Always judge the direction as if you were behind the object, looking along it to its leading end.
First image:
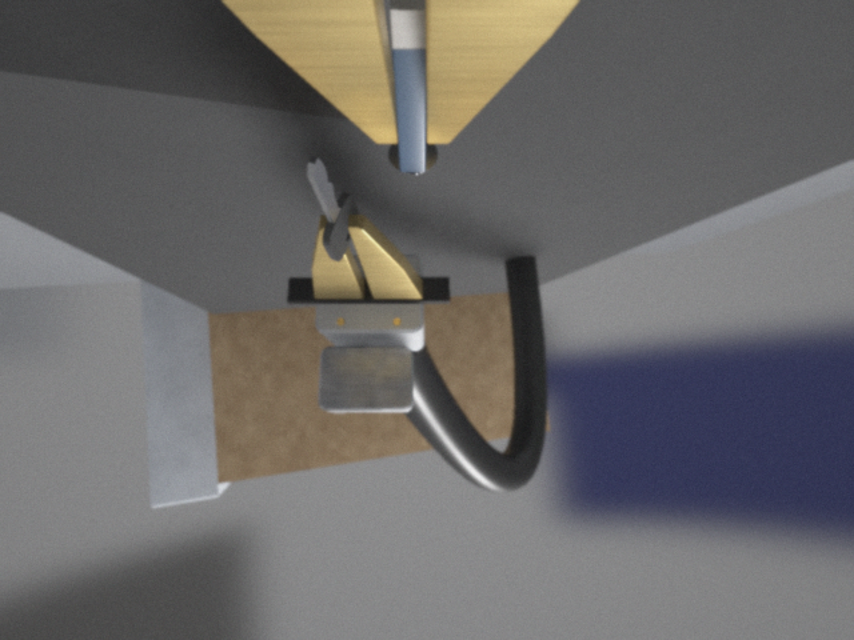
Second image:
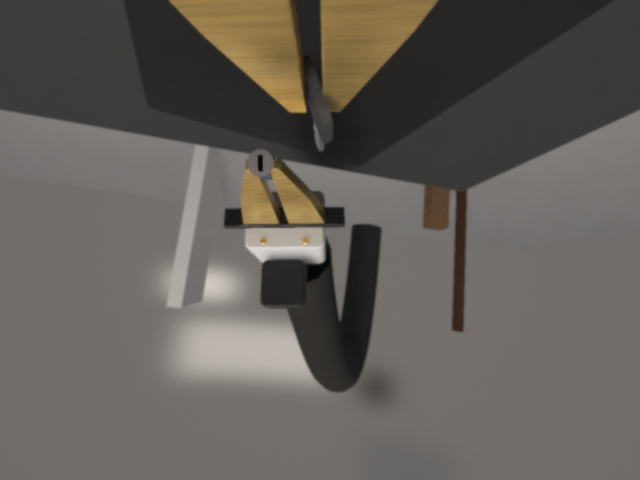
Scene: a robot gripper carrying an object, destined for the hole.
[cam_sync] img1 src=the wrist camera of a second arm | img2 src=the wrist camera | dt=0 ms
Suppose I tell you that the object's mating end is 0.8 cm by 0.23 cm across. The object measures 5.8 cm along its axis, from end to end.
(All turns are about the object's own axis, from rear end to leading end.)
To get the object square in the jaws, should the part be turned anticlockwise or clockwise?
clockwise
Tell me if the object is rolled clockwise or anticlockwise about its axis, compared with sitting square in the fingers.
anticlockwise
